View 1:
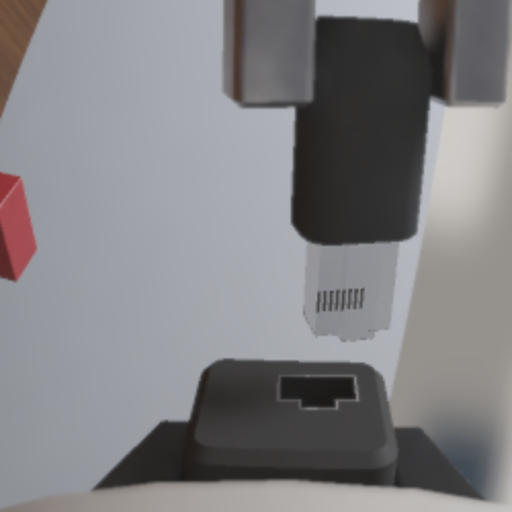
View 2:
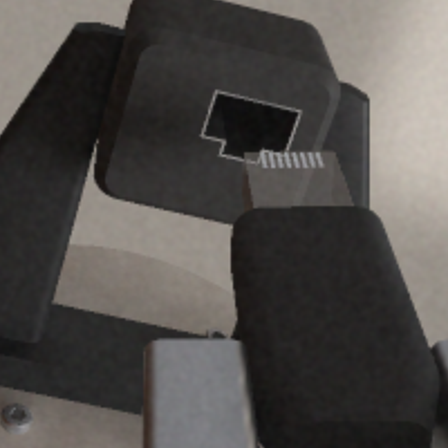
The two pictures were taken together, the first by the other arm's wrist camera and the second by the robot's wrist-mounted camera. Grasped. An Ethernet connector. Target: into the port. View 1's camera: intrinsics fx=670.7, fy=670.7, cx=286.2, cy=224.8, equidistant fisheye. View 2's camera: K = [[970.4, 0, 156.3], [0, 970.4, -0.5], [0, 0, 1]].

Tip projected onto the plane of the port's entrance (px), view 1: (341, 388)
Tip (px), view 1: (345, 323)

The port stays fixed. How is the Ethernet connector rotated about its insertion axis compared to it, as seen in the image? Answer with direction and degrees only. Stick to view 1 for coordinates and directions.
counterclockwise 15 degrees

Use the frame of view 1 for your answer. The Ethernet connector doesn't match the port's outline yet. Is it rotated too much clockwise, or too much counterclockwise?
It's rotated too much counterclockwise.
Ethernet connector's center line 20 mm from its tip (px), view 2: (312, 273)
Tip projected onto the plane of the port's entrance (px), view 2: (277, 128)
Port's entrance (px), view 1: (317, 388)
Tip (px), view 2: (287, 172)
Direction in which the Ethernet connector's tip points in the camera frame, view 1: [-0.04, 0.94, 0.35]

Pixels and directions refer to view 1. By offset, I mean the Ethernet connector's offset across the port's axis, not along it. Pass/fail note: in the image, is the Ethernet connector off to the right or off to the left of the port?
Off to the right

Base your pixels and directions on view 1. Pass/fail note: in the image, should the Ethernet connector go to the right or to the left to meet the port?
To the left

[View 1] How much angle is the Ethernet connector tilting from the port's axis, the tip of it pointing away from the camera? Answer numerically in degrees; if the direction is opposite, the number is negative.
1

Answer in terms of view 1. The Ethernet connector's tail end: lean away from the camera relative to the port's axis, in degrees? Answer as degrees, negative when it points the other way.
-1
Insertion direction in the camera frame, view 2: [0.00, -0.36, 0.93]
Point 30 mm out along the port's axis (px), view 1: (325, 205)
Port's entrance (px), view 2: (251, 123)
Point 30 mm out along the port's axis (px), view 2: (275, 253)
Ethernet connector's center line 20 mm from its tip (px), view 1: (356, 196)
